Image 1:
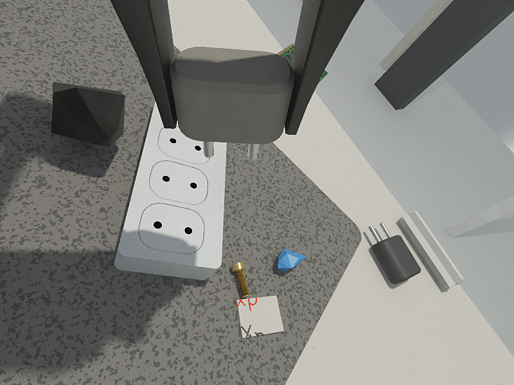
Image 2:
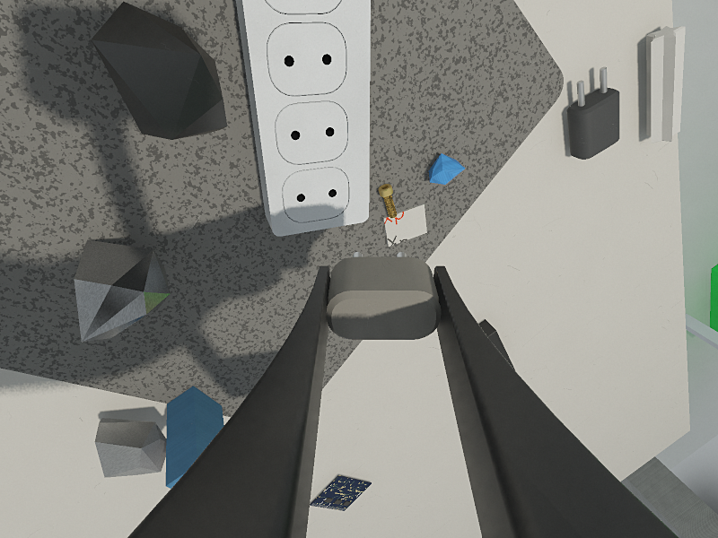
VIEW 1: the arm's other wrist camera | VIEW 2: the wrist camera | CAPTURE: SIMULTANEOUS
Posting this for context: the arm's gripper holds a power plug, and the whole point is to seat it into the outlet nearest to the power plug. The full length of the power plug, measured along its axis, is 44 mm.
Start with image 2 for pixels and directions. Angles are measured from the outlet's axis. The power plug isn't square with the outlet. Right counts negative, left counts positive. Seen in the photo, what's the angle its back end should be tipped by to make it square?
-21.2°
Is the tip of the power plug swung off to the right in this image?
Yes.
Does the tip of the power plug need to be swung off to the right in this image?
No.
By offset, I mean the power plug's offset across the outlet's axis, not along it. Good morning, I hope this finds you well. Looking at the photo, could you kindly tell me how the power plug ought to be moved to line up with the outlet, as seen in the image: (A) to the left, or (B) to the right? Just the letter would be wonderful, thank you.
A
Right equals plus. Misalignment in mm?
6.5 mm
